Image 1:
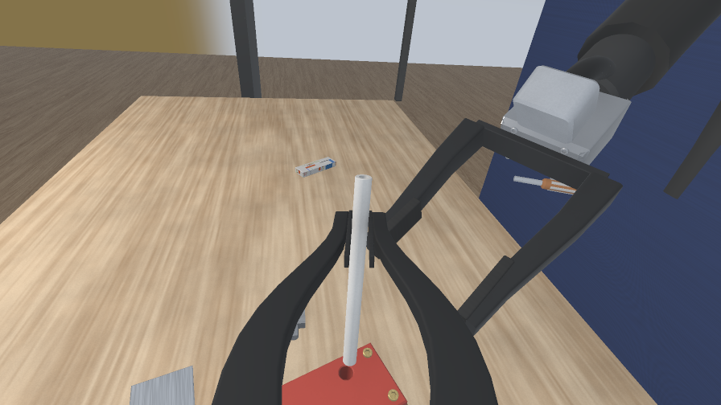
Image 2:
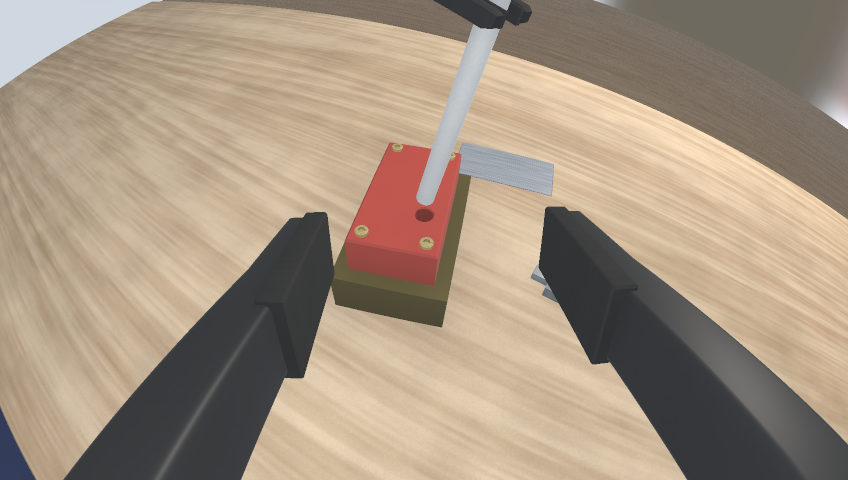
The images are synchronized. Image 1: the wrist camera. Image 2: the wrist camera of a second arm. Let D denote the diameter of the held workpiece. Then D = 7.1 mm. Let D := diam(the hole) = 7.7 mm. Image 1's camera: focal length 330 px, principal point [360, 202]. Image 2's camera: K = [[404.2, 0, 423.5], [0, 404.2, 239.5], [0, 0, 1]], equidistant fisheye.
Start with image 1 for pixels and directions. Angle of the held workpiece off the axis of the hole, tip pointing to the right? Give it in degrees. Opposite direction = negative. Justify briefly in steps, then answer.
Tip at [349, 360]
50 mm back along its center line: [355, 281]
If it were straight, that would be at [356, 298]
The difference has a component of 2.5 px to the left
At about 2.18 px/mm, that's 2.5 / 2.18 = 1.1 mm
Its back end leans asin(1.1 / 50) = 1° that way, so its tip points to the right
So: 1
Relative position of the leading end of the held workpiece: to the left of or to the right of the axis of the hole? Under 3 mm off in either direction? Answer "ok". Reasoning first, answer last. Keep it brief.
Tip at [349, 360], hole at [346, 372]
Gap along the axis ≈ 10.5 mm
Pushed straight in, it lands at [348, 371]
Its miss has a component of 2.0 px to the right
Scale that way ≈ 1.83 px/mm
Offset = 2.0 / 1.83 = 1.1 mm
So: ok
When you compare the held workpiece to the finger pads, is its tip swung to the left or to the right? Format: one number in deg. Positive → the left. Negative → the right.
3
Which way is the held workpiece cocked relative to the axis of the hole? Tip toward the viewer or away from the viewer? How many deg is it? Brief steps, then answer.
If it were straight, the held workpiece would be seen about 30° from end-on
It's seen about 42° from end-on
Its back end leans 42 - 30 = 12° away from the viewer, so its tip points toward the viewer
So: Toward, 12°
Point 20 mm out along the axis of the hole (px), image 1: [348, 351]
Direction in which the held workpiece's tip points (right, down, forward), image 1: [-0.07, 0.92, 0.38]
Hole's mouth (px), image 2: [423, 214]
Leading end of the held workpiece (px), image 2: [425, 198]
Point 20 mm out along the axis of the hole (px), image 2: [426, 177]
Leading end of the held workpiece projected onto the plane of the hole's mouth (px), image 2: [423, 216]
